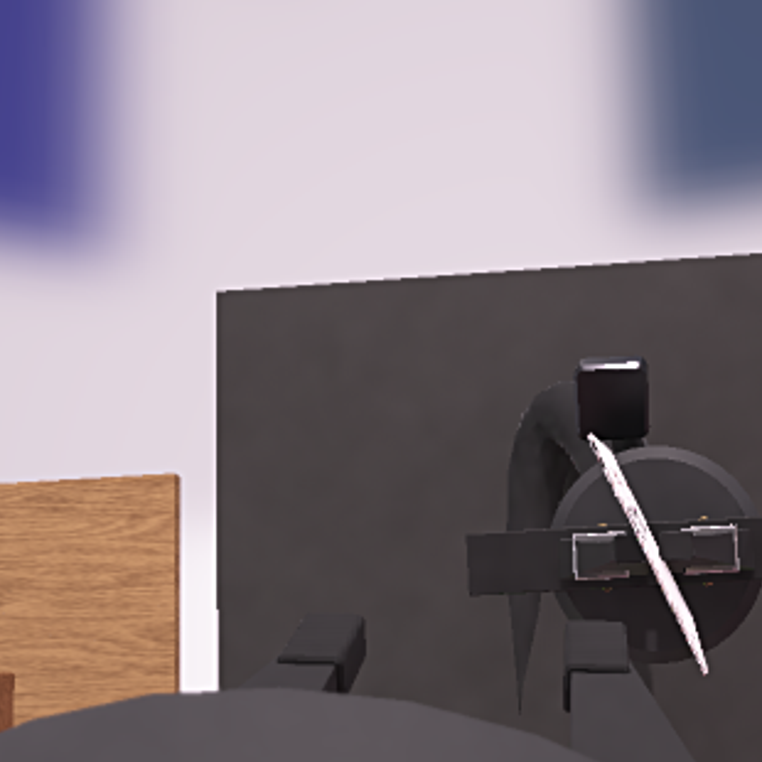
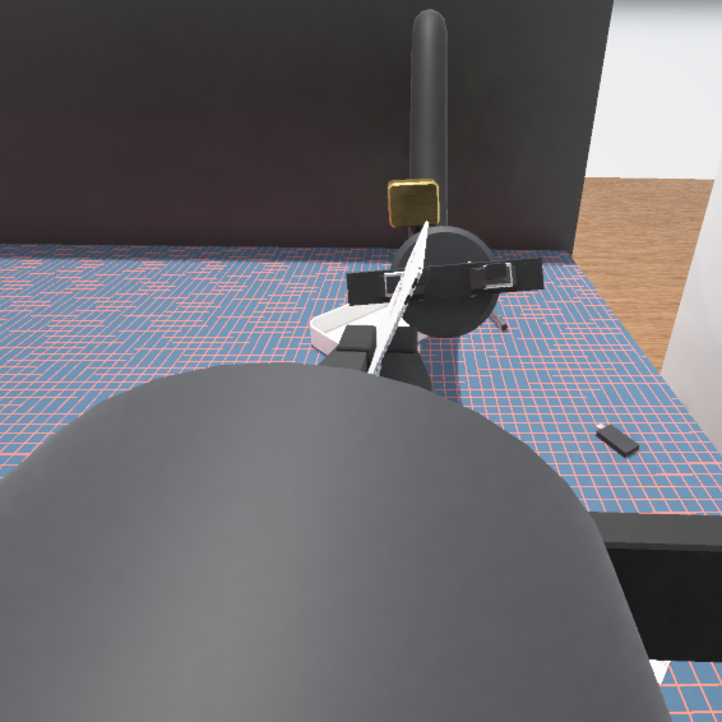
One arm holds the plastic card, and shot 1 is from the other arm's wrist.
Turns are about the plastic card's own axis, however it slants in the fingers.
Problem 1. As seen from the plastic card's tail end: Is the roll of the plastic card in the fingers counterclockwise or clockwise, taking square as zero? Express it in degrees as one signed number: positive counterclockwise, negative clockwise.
-22.7
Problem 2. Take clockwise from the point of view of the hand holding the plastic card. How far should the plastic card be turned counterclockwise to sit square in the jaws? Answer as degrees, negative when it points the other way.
+22.7
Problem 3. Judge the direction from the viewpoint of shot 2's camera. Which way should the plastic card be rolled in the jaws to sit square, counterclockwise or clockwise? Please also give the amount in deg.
22.7° counterclockwise
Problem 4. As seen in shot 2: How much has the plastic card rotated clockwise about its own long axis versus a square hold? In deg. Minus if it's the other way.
+22.7
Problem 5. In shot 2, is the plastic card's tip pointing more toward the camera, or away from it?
away
